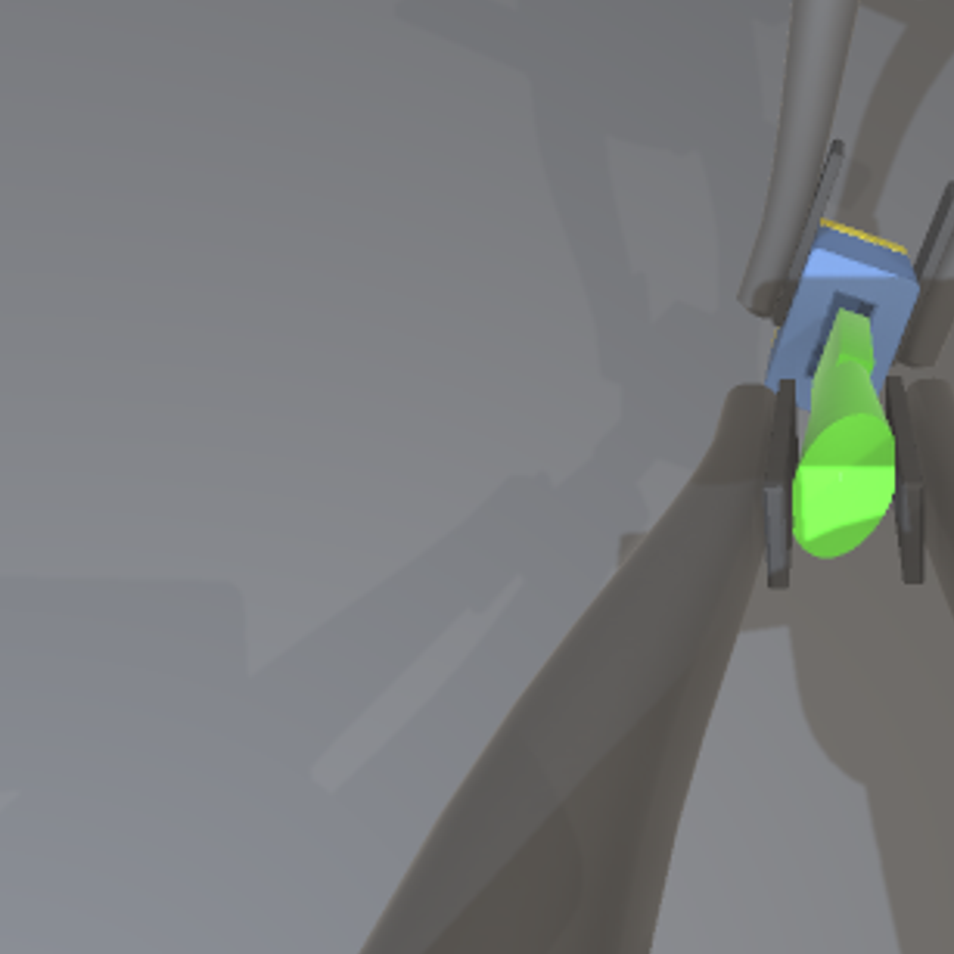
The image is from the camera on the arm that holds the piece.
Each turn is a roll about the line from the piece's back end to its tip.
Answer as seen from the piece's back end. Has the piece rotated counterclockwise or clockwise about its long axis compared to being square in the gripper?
clockwise

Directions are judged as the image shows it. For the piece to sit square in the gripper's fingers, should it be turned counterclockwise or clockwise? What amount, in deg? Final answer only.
21° counterclockwise
